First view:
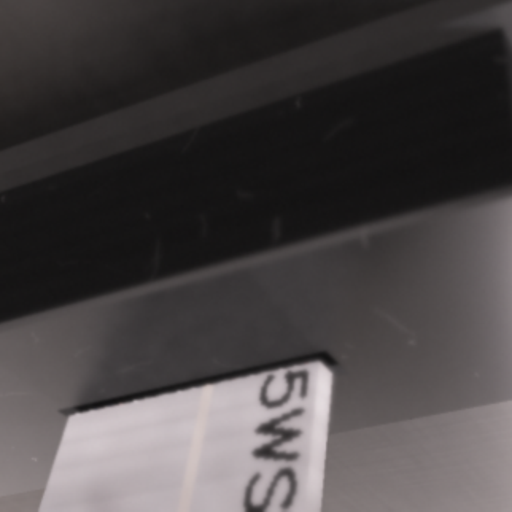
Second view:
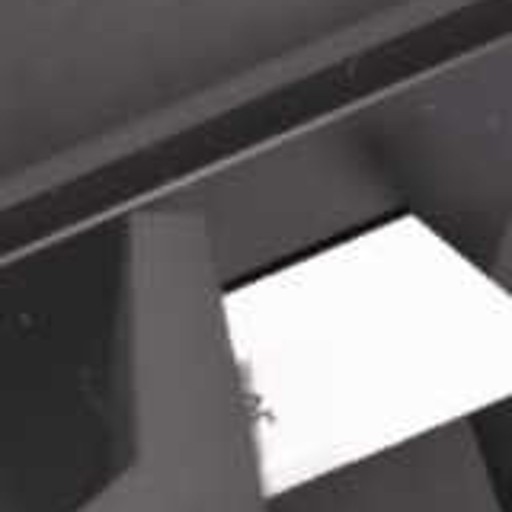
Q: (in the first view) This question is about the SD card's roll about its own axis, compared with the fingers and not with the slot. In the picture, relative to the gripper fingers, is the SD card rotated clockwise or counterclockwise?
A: It's rotated counterclockwise.
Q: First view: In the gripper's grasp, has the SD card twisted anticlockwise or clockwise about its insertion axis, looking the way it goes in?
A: Anticlockwise
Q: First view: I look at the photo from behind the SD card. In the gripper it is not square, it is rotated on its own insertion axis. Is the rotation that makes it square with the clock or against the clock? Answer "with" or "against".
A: with
